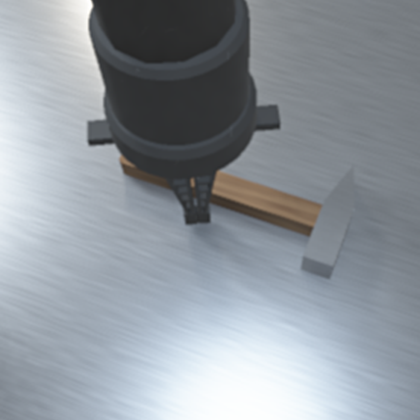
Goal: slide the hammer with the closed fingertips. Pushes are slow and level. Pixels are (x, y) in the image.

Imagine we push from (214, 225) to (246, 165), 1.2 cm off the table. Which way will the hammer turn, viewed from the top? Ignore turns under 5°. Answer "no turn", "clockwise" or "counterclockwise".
clockwise
